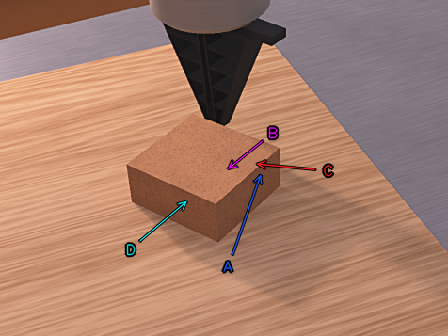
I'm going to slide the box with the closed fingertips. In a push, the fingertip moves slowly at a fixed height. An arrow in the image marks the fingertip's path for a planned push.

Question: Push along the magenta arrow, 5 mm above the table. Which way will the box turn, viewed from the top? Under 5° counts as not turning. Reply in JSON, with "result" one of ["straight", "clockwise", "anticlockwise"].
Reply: {"result": "straight"}
